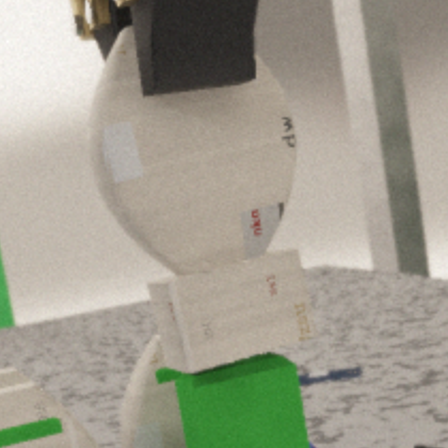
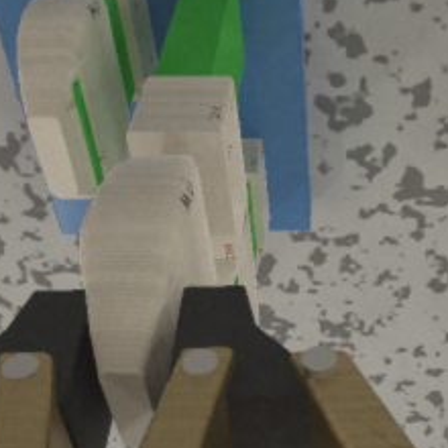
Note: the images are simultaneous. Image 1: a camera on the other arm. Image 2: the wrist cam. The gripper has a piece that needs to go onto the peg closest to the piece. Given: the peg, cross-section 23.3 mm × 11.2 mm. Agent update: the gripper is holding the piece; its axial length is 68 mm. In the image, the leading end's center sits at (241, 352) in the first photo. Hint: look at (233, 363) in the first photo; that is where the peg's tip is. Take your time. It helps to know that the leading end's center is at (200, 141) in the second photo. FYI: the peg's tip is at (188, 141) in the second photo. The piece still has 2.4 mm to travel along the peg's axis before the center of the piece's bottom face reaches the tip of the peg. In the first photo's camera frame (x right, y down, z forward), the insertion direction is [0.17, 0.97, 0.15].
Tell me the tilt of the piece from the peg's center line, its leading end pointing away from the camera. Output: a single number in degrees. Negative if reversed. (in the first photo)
-1
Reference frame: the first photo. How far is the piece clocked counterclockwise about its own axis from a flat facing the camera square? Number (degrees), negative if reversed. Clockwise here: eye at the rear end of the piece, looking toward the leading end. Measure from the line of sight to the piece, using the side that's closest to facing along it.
+19
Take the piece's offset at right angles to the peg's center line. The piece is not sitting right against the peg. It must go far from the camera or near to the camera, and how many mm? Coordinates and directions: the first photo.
Far from the camera, by 2.3 mm.
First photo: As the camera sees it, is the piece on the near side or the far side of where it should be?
the near side
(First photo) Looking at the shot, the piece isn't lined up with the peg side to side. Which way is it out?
Right
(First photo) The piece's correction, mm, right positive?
-2.1 mm
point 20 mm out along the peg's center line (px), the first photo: (216, 269)
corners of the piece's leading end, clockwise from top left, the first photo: (165, 367), (288, 332), (320, 336), (189, 374)
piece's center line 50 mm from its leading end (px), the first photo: (184, 111)
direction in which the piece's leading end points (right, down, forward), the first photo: [0.23, 0.96, 0.13]
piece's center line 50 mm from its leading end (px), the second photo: (154, 324)
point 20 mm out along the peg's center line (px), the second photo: (174, 198)
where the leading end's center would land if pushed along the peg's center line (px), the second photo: (201, 135)
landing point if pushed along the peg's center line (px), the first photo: (243, 363)
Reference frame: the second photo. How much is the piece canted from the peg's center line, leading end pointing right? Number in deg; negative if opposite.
+1
